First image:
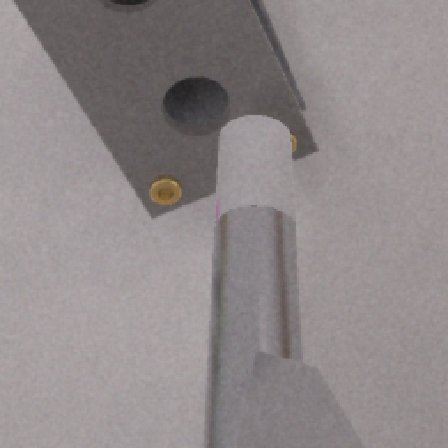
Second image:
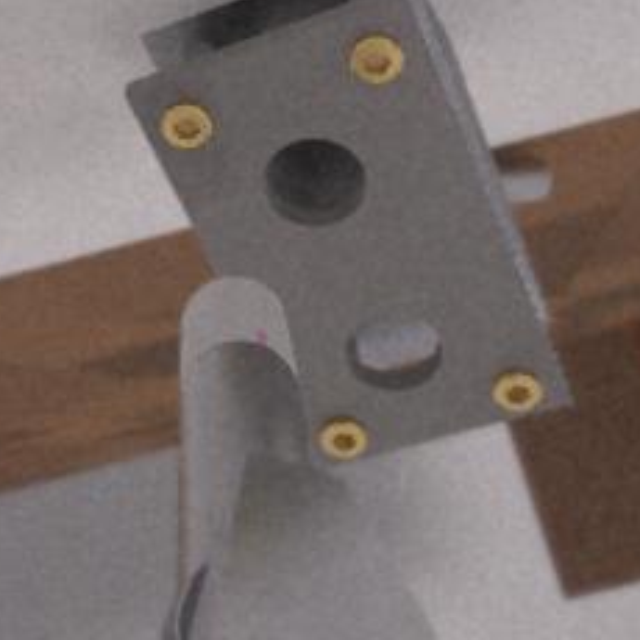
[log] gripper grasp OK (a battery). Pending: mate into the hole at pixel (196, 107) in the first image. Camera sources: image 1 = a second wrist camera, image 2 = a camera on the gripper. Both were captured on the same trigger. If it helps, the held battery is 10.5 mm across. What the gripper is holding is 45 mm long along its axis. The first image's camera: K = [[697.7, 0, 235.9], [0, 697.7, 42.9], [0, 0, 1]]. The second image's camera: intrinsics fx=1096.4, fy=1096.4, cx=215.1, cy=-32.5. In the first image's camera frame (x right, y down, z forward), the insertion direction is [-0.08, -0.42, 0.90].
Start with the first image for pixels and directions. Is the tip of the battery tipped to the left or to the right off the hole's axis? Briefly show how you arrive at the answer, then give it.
Tip at (255, 137)
30 mm back along its center line: (254, 341)
If it were straight, that would be at (283, 292)
The difference has a component of 32.7 px to the left
At about 9.15 px/mm, that's 32.7 / 9.15 = 3.6 mm
Its rear end leans asin(3.6 / 30) = 7° that way, so its tip points to the right
Final answer: Right
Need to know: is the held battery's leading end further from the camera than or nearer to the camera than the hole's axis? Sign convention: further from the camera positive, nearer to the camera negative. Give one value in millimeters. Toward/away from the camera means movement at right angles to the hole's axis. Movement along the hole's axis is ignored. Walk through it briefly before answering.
The first image: tip at (255, 137), hole at (196, 107)
The second image: tip at (233, 324), hole at (314, 183)
Let g be the gap along the axis, d the offset away from the first image's camera, and s the offset to the right in the first image
s ≈ 8.6 mm
In the first image it looks 4.9 mm out along the axis: 0.5 g + 0.86 d - 0.06 s = 4.9
In the second image it looks 14.1 mm out along the axis: 0.54 g - 0.84 d + 0.04 s = 14.1
Solving: g = 18.5 mm, d = -4.5 mm
Final answer: -4.5
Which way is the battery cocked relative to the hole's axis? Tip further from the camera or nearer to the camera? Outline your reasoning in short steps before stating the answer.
If it were straight, the battery would be seen about 33° from end-on
It's seen about 49° from end-on
Its rear end leans 49 - 33 = 16° further from the camera, so its tip points nearer to the camera
Final answer: Nearer
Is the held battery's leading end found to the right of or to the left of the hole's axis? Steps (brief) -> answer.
Tip at (255, 137), hole at (196, 107)
Gap along the axis ≈ 18.4 mm
Pushed straight in, it lands at (244, 78)
Its miss has a component of 50.4 px to the right
Scale that way ≈ 5.9 px/mm
Offset = 50.4 / 5.9 = 8.5 mm
Final answer: Right
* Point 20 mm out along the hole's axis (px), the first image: (200, 176)
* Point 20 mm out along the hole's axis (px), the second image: (316, 297)
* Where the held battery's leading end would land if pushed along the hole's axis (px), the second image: (243, 218)
